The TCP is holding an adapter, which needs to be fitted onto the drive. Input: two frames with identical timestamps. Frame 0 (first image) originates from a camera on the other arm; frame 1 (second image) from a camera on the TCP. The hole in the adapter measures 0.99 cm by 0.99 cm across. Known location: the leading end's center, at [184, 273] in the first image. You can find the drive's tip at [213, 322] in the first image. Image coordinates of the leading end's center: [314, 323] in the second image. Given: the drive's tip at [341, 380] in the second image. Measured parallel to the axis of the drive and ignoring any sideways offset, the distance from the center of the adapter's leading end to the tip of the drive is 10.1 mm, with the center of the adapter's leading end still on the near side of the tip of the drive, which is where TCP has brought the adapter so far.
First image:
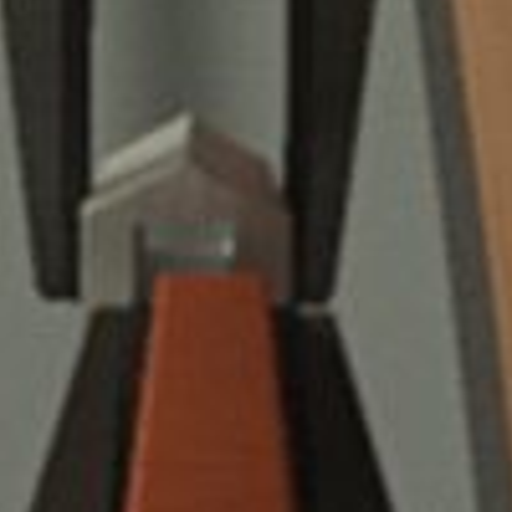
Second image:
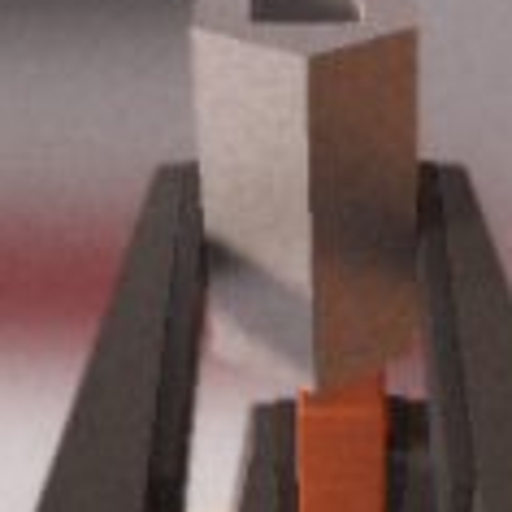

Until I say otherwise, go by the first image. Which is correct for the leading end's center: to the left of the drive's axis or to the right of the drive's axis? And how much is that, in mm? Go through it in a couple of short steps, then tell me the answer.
Leading end at [184, 273], drive at [213, 322]
Gap along the axis ≈ 10.1 mm
Pushed straight on, it lands at [182, 303]
Its miss has a component of 31.8 px left
Scale that way ≈ 11.35 px/mm
Offset = 31.8 / 11.35 = 2.8 mm
Answer: left, 2.8 mm
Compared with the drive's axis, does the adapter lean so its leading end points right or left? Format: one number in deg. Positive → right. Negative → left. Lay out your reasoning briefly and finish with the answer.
Leading end at [184, 273]
30 mm back along its center line: [187, 219]
If it were straight, that would be at [190, 204]
The difference has a component of 2.5 px left
At about 8.88 px/mm, that's 2.5 / 8.88 = 0.3 mm
Its rear end leans asin(0.3 / 30) = 1° that way, so its leading end points right
Answer: 1
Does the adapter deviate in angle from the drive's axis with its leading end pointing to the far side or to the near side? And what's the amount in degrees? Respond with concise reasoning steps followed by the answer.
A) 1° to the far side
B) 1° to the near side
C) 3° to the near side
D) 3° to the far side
Leading end at [184, 273]
30 mm back along its center line: [187, 219]
If it were straight, that would be at [190, 204]
The difference has a component of 14.7 px to the far side
At about 8.47 px/mm, that's 14.7 / 8.47 = 1.7 mm
Its rear end leans asin(1.7 / 30) = 3° that way, so its leading end points to the near side
Answer: C
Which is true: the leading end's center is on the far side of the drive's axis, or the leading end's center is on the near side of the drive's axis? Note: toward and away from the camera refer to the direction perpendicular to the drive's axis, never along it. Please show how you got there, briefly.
The first image: leading end at [184, 273], drive at [213, 322]
The second image: leading end at [314, 323], drive at [341, 380]
Let g be the gap along the axis, d the offset away from the first image's camera, and s the offset to the right in the first image
s ≈ -2.8 mm
In the first image it looks 4.7 mm out along the axis: 0.3 g - 0.95 d - 0.03 s = 4.7
In the second image it looks 5.9 mm out along the axis: 0.71 g + 0.7 d + 0.04 s = 5.9
Solving: g = 10.1 mm, d = -1.7 mm
Answer: near side
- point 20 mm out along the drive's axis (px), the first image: [214, 265]
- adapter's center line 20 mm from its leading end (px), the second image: [309, 162]
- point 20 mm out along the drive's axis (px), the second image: [341, 240]
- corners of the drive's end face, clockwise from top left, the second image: [303, 355], [377, 354], [380, 405], [303, 406]
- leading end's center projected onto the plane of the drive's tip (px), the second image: [315, 391]
